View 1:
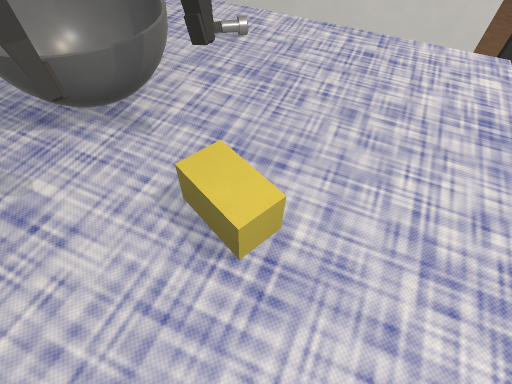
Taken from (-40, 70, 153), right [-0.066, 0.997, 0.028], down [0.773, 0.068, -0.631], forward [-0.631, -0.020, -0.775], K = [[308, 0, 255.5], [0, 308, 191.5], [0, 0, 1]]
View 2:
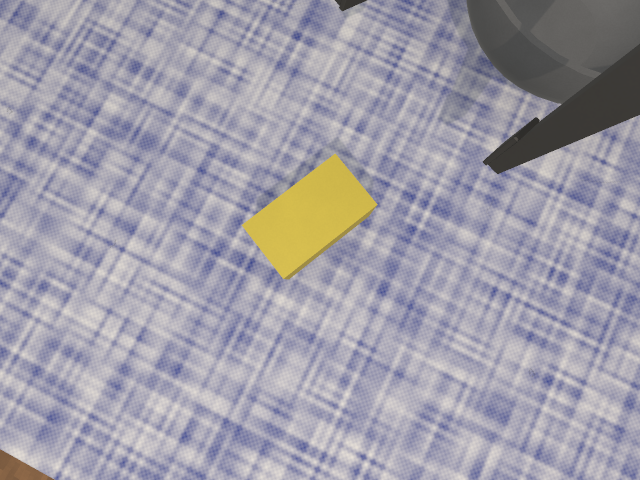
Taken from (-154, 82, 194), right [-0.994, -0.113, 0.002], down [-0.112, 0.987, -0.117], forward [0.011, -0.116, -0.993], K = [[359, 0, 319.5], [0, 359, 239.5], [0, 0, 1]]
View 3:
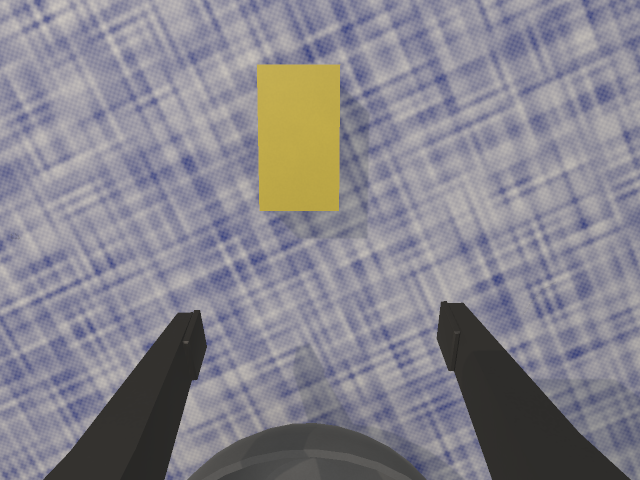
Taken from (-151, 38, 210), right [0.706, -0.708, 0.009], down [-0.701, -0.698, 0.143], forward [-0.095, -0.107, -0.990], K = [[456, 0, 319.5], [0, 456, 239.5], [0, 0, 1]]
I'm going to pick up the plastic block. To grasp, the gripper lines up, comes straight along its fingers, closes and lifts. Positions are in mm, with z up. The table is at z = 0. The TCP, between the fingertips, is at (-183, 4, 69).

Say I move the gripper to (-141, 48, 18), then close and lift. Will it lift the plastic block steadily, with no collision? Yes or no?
Yes
